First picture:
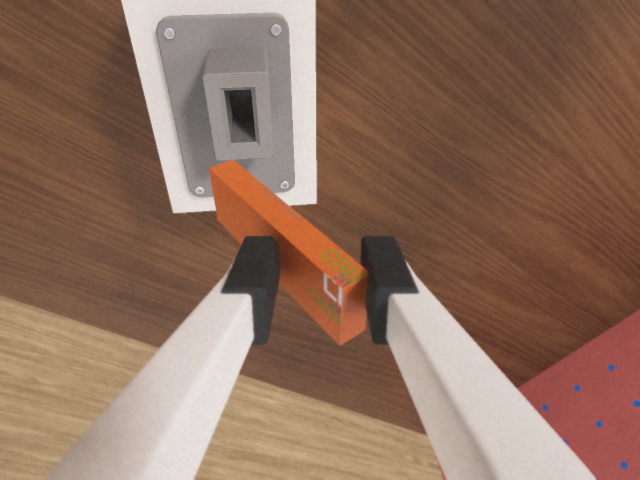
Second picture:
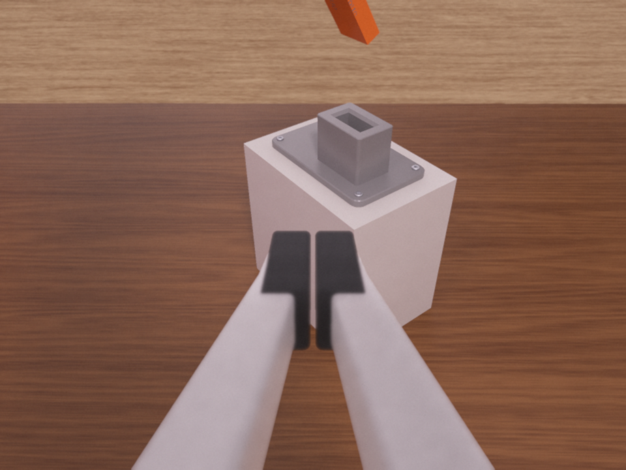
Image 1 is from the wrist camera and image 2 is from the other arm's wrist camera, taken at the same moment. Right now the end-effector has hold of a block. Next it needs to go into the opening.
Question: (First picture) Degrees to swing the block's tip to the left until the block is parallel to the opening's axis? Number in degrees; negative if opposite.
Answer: -30

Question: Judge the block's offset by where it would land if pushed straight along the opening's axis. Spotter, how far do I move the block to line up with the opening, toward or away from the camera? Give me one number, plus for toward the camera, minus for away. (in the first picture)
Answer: +5 mm

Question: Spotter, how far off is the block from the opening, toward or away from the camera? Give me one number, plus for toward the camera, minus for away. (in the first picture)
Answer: -5 mm

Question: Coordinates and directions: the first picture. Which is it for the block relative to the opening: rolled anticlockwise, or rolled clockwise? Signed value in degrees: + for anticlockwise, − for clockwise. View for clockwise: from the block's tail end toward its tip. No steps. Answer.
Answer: 0

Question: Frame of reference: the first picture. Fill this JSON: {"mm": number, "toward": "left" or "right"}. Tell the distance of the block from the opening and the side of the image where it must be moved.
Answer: {"mm": 4, "toward": "right"}

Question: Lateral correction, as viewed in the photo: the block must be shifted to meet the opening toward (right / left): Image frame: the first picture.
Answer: Right
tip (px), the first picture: (224, 190)
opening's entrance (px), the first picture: (240, 119)
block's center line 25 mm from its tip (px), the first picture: (265, 228)
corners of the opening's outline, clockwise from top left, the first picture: (223, 92), (251, 91), (256, 143), (230, 144)
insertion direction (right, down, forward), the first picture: [-0.11, -0.63, 0.77]
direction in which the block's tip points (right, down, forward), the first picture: [-0.61, -0.51, 0.61]
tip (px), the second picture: (360, 33)
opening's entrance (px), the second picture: (354, 119)
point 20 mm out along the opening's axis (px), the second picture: (356, 84)
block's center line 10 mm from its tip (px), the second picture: (352, 17)
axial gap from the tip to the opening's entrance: 44 mm
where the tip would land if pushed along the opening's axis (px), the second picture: (356, 114)
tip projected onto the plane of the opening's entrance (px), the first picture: (229, 130)
